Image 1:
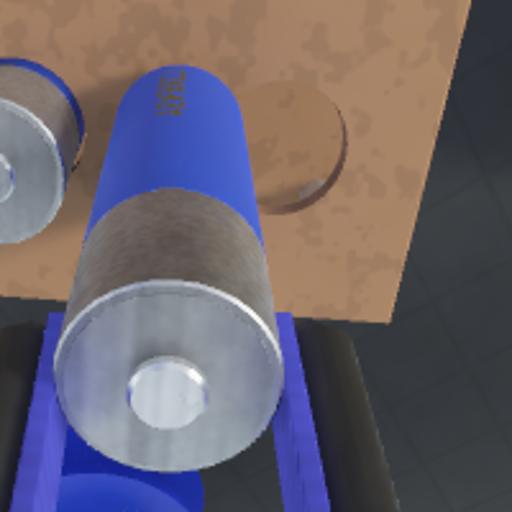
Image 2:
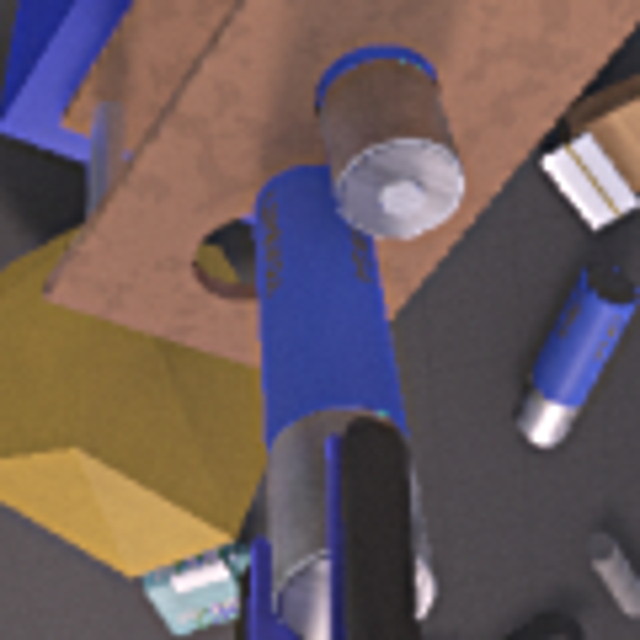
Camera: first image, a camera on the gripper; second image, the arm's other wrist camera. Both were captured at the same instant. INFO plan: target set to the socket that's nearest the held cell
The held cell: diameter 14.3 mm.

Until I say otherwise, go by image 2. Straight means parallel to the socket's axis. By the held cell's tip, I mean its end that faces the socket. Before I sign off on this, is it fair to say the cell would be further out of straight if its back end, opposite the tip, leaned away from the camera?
No

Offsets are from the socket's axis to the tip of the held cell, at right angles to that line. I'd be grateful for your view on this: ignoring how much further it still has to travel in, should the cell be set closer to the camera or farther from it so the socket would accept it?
farther

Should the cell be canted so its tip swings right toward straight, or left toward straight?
Left

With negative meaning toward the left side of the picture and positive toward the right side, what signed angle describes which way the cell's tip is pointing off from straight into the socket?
+2°

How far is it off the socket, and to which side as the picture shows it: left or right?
8.1 mm to the right

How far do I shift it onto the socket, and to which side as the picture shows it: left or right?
8.1 mm to the left

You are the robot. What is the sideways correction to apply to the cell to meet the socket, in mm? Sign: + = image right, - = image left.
-8.1 mm
